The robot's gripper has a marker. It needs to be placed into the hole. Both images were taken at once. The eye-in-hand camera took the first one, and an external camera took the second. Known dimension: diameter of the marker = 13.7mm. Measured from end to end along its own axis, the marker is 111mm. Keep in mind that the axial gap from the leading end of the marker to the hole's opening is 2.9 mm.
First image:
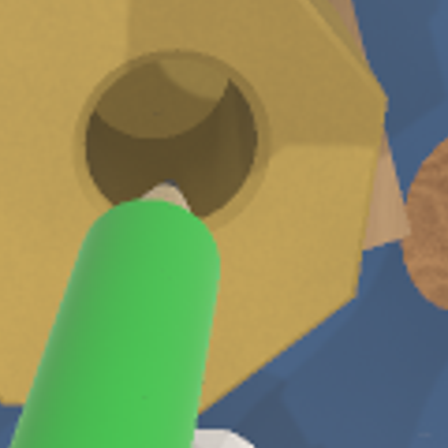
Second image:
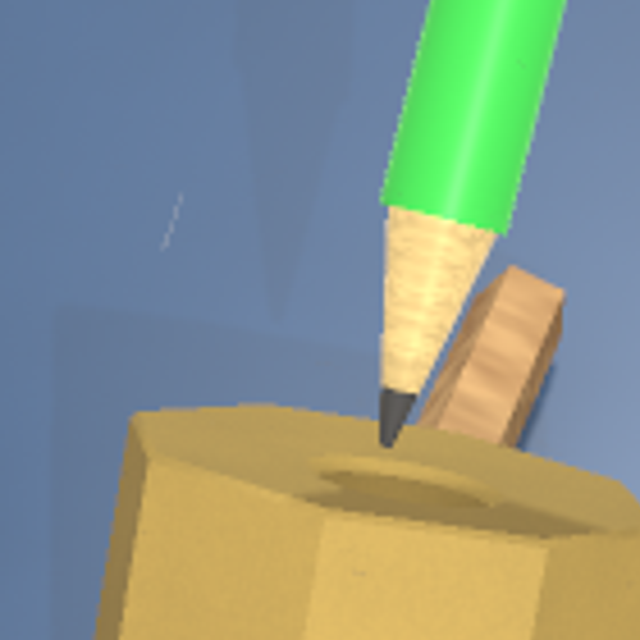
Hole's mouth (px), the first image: (171, 148)
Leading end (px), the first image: (170, 184)
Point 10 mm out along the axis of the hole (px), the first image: (177, 178)
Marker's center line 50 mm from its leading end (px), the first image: (120, 376)
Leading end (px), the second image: (385, 446)
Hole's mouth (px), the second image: (404, 481)
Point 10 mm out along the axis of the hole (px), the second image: (421, 387)
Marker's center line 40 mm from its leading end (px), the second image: (479, 73)
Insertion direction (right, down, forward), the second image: [-0.18, 0.97, 0.18]
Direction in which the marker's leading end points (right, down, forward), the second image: [-0.25, 0.97, 0.06]
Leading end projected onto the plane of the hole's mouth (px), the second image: (380, 473)
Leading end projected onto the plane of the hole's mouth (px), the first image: (168, 176)
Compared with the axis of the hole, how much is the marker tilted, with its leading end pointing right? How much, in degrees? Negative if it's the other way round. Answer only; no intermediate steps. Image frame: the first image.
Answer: 8
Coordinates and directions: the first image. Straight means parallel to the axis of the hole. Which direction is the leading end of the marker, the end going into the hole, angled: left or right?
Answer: right
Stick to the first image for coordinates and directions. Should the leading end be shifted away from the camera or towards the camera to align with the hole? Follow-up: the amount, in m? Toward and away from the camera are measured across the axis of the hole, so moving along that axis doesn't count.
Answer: Towards, 0.003 m
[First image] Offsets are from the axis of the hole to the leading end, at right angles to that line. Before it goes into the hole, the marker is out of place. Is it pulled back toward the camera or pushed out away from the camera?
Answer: Pushed out
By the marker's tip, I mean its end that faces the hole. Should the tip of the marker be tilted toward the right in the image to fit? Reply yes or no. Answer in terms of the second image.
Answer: yes
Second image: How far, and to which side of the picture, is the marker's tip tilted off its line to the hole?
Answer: 4° to the left
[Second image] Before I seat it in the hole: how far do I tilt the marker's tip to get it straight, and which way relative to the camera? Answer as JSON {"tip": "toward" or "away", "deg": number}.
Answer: {"tip": "away", "deg": 7}
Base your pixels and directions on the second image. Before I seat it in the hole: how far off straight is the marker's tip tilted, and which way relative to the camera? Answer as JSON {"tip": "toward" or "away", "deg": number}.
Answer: {"tip": "toward", "deg": 7}
